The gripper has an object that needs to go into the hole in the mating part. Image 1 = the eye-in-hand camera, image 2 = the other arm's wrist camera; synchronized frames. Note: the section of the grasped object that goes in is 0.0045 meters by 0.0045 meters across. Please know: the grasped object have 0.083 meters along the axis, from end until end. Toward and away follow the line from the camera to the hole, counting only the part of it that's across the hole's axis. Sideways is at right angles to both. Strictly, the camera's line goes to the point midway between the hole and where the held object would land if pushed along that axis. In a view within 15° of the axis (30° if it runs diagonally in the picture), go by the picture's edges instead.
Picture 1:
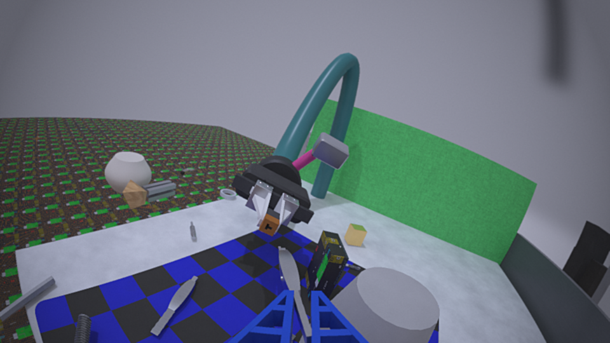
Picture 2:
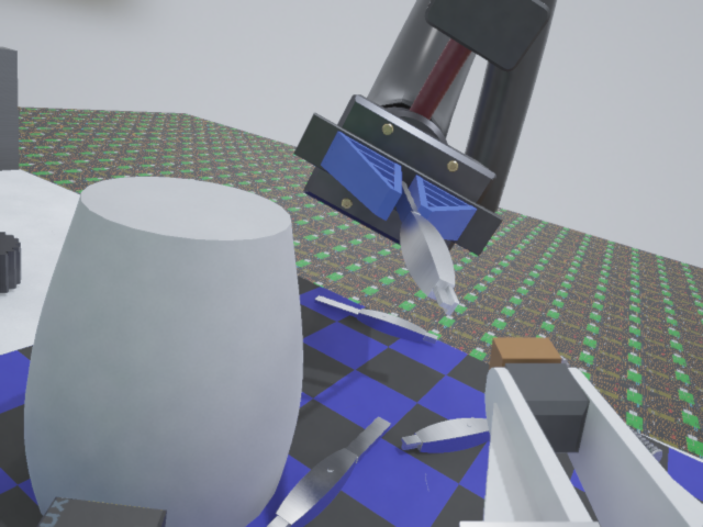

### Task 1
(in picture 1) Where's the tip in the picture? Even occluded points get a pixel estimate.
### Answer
(281, 249)
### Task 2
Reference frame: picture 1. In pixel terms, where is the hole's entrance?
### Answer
(268, 227)
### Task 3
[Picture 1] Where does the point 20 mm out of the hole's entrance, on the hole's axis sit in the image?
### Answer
(266, 239)
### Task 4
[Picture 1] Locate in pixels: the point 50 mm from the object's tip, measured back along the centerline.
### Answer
(294, 292)
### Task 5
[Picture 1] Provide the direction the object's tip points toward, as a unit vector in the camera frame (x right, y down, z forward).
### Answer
[-0.21, -0.13, 0.97]
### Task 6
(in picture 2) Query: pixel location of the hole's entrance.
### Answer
(516, 359)
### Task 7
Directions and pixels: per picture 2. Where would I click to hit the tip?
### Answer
(447, 306)
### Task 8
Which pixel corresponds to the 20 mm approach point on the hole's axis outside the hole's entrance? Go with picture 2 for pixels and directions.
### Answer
(494, 316)
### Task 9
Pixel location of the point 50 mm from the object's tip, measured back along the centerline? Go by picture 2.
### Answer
(412, 223)
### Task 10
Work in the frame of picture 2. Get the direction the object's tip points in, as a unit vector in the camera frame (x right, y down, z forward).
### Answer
[0.09, 0.51, -0.86]
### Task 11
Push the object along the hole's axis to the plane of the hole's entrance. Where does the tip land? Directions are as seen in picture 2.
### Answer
(466, 357)
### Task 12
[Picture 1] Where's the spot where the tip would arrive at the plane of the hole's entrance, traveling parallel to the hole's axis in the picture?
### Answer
(282, 233)
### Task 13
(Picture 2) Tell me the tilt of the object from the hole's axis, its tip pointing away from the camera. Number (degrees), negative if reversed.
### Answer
9
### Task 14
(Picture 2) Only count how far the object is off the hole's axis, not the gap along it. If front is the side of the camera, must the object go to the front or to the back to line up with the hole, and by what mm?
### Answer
To the back, 5 mm.
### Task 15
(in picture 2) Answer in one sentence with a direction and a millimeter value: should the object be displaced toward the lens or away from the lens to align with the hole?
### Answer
It should be displaced 5 mm away from the lens.
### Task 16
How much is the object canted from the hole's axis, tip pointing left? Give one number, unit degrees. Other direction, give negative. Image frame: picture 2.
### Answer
-1
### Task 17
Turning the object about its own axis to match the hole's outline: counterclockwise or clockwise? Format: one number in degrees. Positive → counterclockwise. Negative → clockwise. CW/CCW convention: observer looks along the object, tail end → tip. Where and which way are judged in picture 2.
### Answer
-28
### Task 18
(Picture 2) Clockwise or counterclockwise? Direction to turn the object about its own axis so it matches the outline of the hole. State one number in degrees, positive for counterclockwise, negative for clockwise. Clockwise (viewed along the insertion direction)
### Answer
-28
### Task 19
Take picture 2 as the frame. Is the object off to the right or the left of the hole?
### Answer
It's off to the left.
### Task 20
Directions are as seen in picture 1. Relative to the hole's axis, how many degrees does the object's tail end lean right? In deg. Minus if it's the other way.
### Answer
7
